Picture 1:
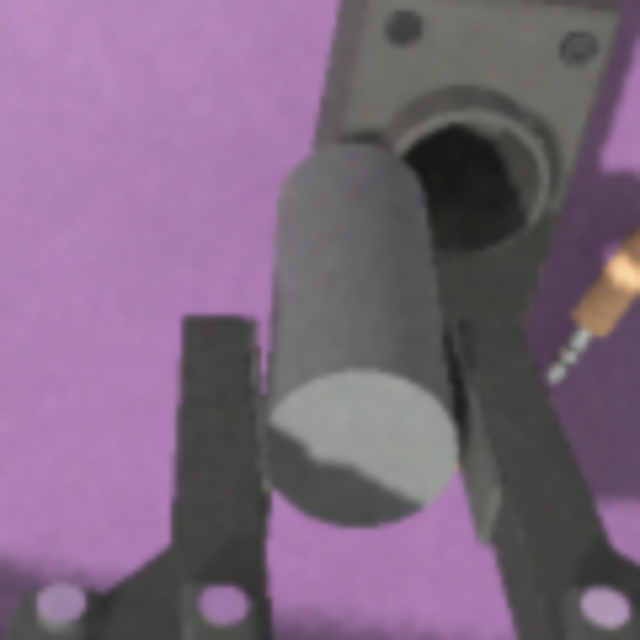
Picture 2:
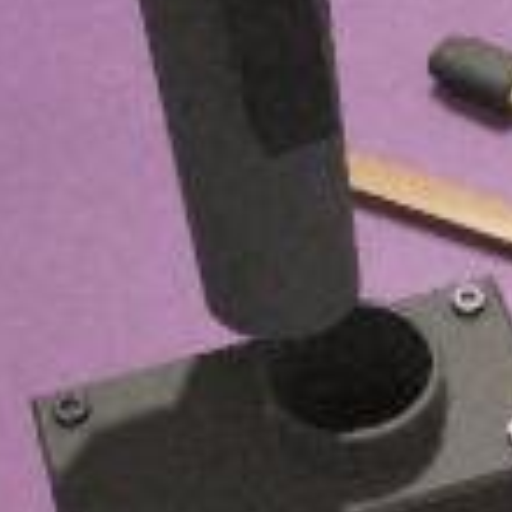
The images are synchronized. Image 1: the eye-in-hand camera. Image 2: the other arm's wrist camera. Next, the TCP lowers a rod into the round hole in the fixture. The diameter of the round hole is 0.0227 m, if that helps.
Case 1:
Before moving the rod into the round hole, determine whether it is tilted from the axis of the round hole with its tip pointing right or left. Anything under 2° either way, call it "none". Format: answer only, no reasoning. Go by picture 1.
Right
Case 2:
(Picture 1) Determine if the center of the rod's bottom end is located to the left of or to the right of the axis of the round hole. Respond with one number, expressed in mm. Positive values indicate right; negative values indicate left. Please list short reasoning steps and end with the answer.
Tip at (350, 210), round hole at (464, 189)
Gap along the axis ≈ 1.2 mm
Pushed straight in, it lands at (349, 206)
Its miss has a component of 115.1 px left
Scale that way ≈ 6.77 px/mm
Offset = 115.1 / 6.77 = 17.0 mm
Answer: -17.0
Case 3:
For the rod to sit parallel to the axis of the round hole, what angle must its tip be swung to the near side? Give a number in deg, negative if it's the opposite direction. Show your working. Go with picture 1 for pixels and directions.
Tip at (350, 210)
50 mm back along its center line: (357, 399)
If it were straight, that would be at (382, 422)
The difference has a component of 26.1 px to the near side
At about 6.54 px/mm, that's 26.1 / 6.54 = 4.0 mm
Its back end leans asin(4.0 / 50) = 5° that way, so its tip points to the far side
Answer: 5
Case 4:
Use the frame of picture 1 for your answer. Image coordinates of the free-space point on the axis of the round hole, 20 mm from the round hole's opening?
(484, 262)
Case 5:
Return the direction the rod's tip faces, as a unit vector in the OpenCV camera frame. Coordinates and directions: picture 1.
[0.07, -0.52, 0.85]
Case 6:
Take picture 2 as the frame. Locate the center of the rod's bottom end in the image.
(282, 286)
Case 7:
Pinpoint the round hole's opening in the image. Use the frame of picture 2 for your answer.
(349, 366)
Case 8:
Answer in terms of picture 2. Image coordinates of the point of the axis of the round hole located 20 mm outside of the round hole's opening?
(329, 264)
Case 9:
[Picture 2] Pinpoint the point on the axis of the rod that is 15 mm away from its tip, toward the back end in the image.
(268, 201)
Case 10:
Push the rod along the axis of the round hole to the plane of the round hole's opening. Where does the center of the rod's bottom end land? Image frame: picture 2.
(284, 291)
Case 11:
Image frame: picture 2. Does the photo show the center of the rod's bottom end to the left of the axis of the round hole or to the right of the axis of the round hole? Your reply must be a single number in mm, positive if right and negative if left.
-6.7
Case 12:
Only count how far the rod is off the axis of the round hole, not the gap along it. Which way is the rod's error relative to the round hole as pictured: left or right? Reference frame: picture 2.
Left
